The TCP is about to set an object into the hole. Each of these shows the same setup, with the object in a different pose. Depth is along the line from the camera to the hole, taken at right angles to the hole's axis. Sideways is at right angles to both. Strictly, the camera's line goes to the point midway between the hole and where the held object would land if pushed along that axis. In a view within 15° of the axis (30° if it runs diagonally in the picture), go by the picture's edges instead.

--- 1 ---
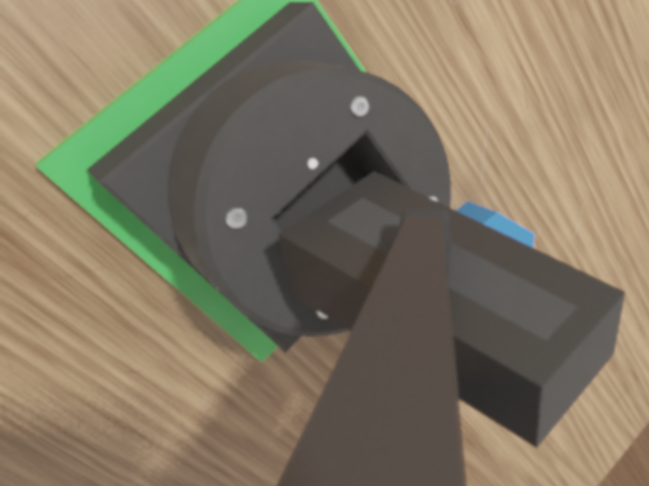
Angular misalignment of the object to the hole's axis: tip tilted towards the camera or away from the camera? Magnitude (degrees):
Towards, 22.5°
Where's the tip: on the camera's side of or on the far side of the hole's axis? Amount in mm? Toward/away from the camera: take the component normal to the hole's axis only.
Camera's side, 2.7 mm
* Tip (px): (334, 232)
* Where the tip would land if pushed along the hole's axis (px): (321, 225)

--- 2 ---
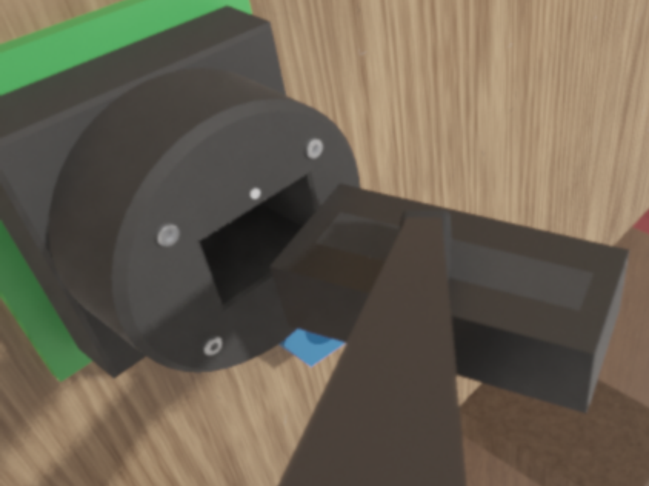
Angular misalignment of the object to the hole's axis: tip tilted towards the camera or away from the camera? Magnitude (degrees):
Towards, 9.5°
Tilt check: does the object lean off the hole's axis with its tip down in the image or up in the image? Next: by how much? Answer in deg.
Down, 14.0°
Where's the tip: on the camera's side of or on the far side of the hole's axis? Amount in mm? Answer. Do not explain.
Far side, 1.7 mm
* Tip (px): (314, 253)
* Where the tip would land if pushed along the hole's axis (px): (278, 232)

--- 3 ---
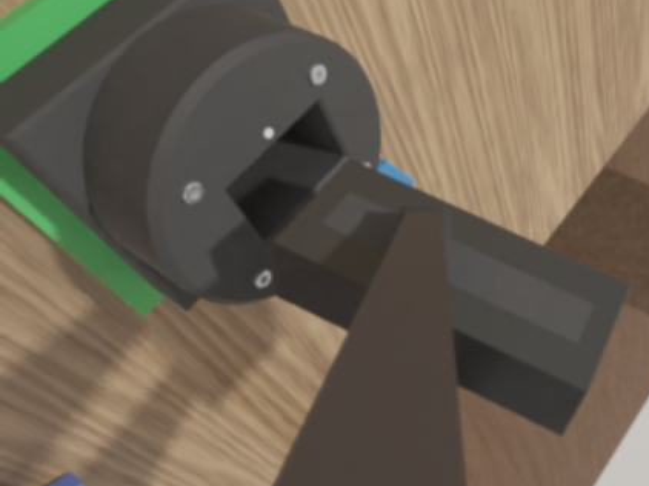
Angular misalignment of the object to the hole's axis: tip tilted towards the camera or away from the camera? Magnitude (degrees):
Towards, 18.5°
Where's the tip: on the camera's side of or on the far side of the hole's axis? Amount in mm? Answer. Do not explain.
Camera's side, 3.3 mm
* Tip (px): (313, 226)
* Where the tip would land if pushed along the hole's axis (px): (264, 199)
